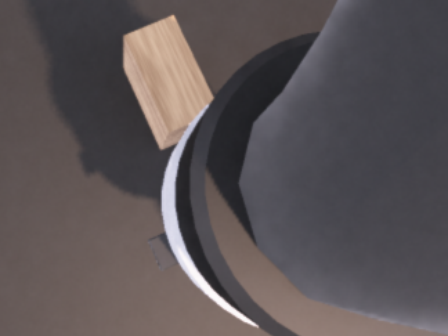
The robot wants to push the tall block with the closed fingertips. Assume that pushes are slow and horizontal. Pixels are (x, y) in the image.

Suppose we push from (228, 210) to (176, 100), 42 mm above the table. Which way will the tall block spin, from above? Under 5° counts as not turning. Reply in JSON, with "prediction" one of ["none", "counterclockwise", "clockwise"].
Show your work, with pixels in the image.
In the image, it goes mostly up.
The center of mass is at (166, 87). Projected to the push's height, it's at (168, 82).
The push's line passes through the center of mass.
Pushing up, through the center of mass, slides it with almost no turn.
Answer: {"prediction": "none"}
